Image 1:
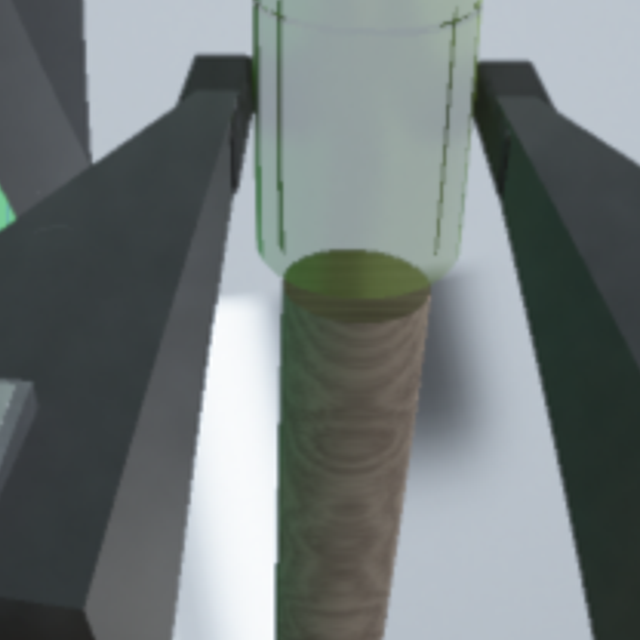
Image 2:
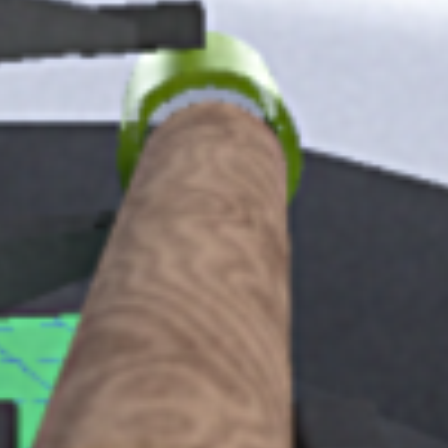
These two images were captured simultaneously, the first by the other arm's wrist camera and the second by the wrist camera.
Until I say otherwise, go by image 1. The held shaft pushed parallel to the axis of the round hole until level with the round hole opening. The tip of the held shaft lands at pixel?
[358, 237]
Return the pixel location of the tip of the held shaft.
[356, 283]
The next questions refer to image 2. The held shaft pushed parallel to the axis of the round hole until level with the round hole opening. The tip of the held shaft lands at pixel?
[211, 159]
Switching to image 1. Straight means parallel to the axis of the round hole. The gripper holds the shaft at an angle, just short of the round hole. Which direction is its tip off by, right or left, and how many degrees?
Right, 1.7 degrees
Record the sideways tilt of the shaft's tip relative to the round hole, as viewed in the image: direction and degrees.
Right, 1.7°
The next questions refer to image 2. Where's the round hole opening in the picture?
[209, 159]
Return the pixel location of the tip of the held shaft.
[213, 172]
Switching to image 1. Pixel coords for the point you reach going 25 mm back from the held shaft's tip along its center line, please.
[347, 397]
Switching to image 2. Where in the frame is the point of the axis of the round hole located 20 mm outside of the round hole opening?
[214, 187]
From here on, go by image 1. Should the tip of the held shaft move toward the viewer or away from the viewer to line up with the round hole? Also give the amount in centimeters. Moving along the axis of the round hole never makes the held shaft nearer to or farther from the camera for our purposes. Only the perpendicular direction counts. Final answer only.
0.02 cm toward
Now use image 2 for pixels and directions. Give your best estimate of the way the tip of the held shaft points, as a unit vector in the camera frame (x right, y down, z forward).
[0.11, -0.40, 0.91]
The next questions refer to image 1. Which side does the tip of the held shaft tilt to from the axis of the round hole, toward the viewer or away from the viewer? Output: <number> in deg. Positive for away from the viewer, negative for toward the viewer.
+5.4
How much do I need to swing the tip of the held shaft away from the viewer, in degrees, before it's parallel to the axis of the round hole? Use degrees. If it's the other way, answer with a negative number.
-5.4
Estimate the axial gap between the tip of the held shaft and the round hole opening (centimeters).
0.94
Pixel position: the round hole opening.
[358, 238]
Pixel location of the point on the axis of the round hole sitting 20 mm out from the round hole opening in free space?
[354, 332]
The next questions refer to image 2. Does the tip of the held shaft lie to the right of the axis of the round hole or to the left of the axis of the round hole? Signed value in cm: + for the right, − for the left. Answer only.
+0.02
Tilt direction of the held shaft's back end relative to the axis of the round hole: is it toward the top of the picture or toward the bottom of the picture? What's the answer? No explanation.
Down
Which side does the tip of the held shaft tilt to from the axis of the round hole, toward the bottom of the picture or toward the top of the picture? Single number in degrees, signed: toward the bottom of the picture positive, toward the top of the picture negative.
-2.3
